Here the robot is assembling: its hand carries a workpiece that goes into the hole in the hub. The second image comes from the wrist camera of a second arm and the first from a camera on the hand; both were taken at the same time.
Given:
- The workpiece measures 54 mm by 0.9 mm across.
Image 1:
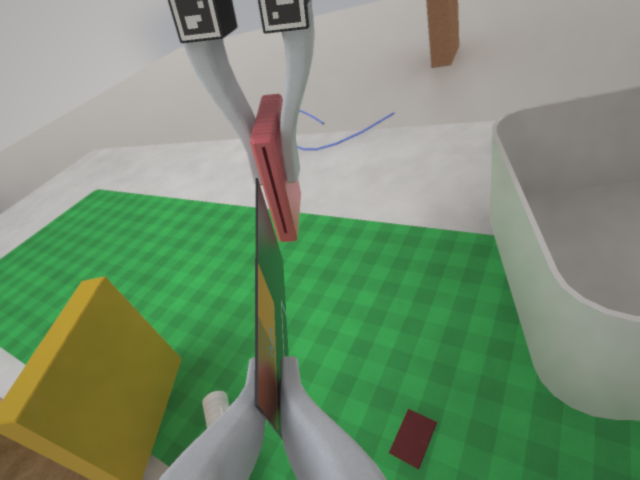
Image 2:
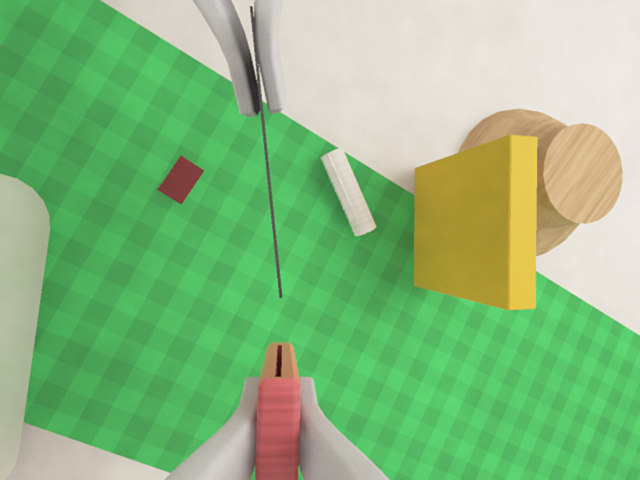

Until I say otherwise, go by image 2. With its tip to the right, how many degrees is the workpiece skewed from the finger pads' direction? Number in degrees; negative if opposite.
2.3

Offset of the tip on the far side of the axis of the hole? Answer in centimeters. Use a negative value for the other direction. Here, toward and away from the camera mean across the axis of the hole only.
0.0

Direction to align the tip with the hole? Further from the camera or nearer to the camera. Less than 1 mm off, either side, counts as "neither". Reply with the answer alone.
neither

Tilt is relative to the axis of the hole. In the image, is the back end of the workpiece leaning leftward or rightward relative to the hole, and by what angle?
Leftward, 7.5°

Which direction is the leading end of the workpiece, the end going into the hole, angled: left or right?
right

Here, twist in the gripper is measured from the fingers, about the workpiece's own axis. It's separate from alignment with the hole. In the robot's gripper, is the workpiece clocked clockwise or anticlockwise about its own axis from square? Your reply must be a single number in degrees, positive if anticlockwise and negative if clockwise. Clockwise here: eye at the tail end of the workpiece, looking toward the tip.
11.9

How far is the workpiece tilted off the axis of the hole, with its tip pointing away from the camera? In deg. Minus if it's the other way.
-1.4
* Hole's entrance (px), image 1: x=275, y=195
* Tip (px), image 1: x=271, y=223
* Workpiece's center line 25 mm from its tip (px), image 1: x=272, y=269
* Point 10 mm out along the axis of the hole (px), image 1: x=273, y=209
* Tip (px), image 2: x=281, y=298
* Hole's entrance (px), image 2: x=279, y=357
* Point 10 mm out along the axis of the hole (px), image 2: x=280, y=326
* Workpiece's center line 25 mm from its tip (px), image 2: x=273, y=225
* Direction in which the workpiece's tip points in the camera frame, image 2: [0.12, 0.98, -0.13]
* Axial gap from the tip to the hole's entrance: 1.9 cm
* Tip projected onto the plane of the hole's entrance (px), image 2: x=279, y=357
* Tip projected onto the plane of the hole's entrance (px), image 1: x=275, y=194
